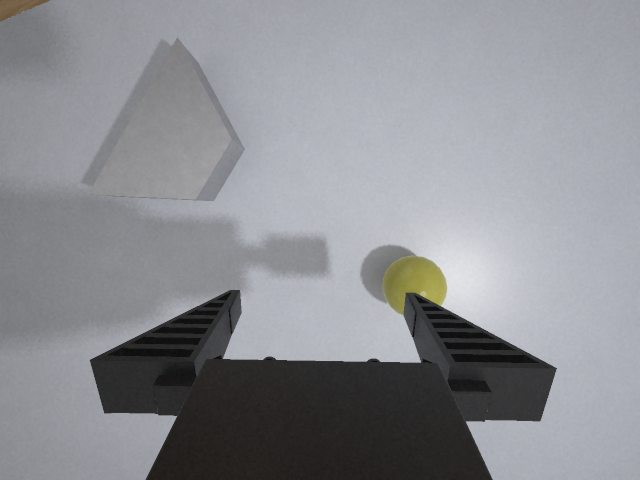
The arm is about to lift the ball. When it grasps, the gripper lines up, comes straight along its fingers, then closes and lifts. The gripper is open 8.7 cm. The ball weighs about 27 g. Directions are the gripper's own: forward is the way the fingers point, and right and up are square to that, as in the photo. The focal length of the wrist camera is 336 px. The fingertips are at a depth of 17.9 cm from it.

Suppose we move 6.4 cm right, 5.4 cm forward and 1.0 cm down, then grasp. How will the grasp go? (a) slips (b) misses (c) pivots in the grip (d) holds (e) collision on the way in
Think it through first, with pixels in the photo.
Open fingertips: (351, 275) and (477, 277)
Their height above the table: 2.7 cm
Way in: clear.
The fingers overlap it by 1.9 cm from their tips.
Width at the pads: 4.2 cm
Once gripped, the pads press on it about 15° from head-on.
Weight: about 27 g
Center of mass: (414, 286)
The pads can hold that.
Answer: d

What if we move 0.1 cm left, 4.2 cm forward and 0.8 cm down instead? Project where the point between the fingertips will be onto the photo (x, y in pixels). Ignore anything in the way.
(321, 280)

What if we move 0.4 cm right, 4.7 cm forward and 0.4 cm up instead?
(328, 259)

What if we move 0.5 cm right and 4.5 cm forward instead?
(330, 267)

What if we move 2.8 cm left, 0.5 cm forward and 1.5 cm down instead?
(273, 320)

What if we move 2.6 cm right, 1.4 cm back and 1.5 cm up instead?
(376, 291)

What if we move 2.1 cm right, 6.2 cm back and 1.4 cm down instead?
(377, 422)

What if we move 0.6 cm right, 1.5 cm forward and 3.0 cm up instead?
(334, 240)

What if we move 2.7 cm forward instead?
(322, 279)
